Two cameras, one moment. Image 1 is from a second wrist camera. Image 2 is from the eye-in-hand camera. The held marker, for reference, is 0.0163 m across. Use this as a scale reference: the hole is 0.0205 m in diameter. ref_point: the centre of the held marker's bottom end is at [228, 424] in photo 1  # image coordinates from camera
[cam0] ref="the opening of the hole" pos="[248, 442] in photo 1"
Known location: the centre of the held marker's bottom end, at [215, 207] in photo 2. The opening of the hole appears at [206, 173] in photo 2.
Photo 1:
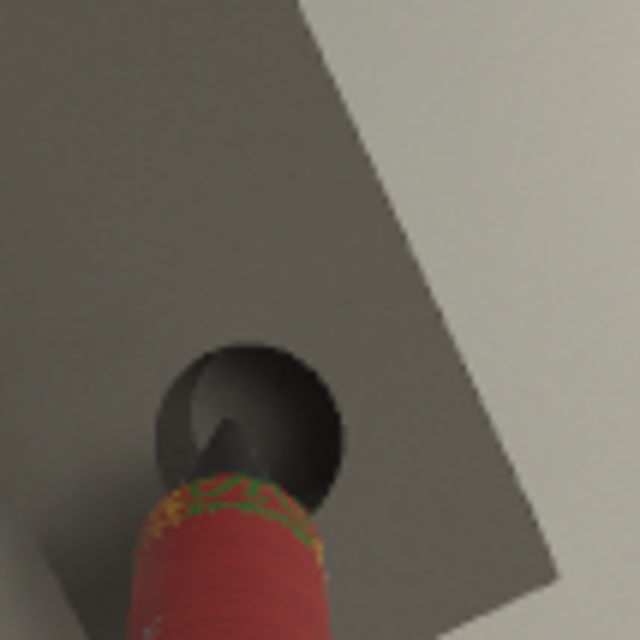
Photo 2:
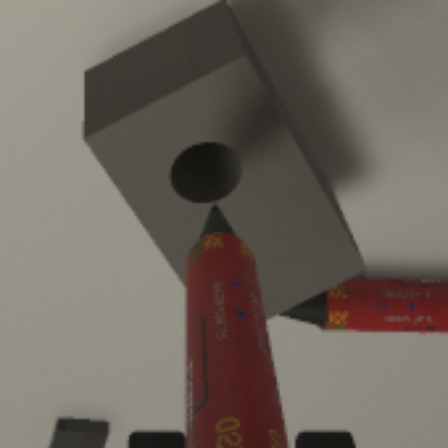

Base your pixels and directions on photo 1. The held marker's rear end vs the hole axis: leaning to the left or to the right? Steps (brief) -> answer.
Leading end at [228, 424]
30 mm back along its center line: [229, 559]
If it were straight, that would be at [187, 459]
The difference has a component of 38.3 px to the right
At about 11.58 px/mm, that's 38.3 / 11.58 = 3.3 mm
Its rear end leans asin(3.3 / 30) = 6° that way, so its leading end points to the left
Answer: Right
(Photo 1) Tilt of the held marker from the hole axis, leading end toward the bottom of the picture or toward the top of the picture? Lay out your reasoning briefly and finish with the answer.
Leading end at [228, 424]
30 mm back along its center line: [229, 559]
If it were straight, that would be at [187, 459]
The difference has a component of 101.5 px toward the bottom of the picture
At about 11.74 px/mm, that's 101.5 / 11.74 = 8.6 mm
Its rear end leans asin(8.6 / 30) = 17° that way, so its leading end points toward the top of the picture
Answer: Up
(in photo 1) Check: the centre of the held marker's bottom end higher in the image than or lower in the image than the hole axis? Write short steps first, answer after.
Leading end at [228, 424], hole at [248, 442]
Gap along the axis ≈ 10.3 mm
Pushed straight in, it lands at [239, 415]
Its miss has a component of 26.9 px toward the top of the picture
Scale that way ≈ 9.53 px/mm
Offset = 26.9 / 9.53 = 2.8 mm
Answer: Higher
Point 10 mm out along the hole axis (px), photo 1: [238, 453]
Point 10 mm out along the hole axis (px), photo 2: [211, 198]
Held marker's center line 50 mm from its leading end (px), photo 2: [225, 318]
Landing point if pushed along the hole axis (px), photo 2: [209, 181]
